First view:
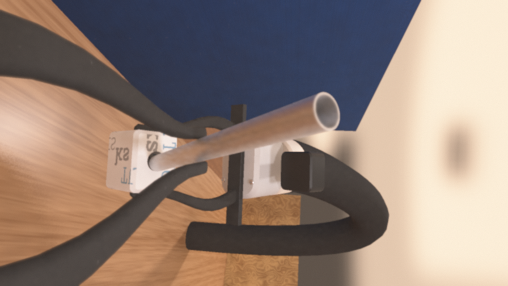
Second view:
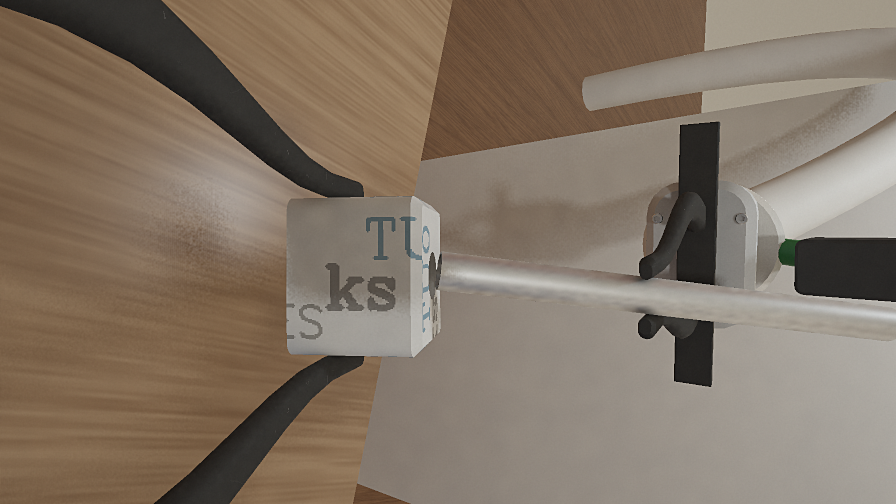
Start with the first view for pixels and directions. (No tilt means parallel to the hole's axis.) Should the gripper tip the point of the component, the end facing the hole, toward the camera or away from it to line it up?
Toward the camera
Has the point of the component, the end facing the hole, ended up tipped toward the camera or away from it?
Away from it
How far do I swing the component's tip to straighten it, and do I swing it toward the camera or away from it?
16°, toward the camera
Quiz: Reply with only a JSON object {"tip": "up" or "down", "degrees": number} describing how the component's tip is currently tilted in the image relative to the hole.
{"tip": "down", "degrees": 7}
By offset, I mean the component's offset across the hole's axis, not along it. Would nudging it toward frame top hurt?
No
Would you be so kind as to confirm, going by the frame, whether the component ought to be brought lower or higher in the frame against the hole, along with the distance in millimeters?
Higher, 1.3 mm
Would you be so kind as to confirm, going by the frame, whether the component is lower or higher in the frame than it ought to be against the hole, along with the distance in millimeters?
Lower, 1.3 mm
